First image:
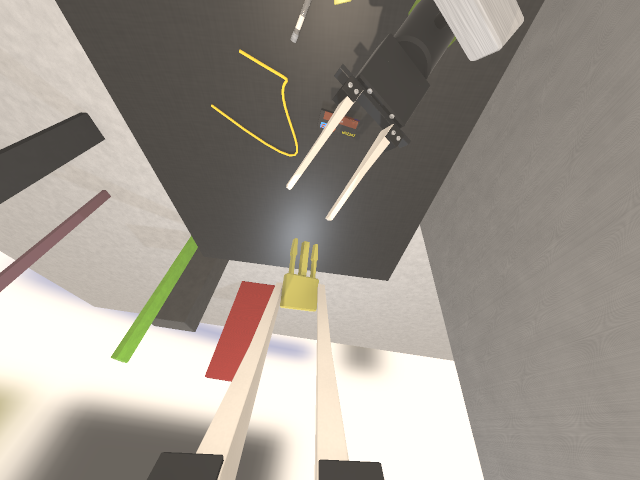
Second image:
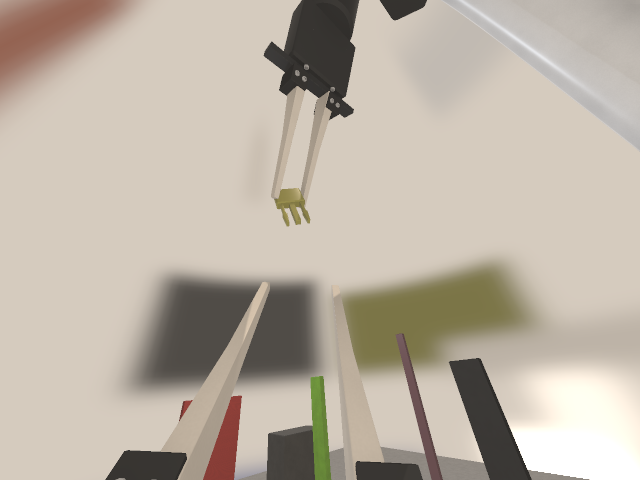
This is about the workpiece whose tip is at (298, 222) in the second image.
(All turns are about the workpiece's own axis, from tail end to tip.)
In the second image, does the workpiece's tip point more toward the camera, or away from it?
Toward

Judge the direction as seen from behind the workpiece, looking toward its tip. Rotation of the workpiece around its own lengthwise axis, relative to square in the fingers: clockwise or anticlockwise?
Clockwise
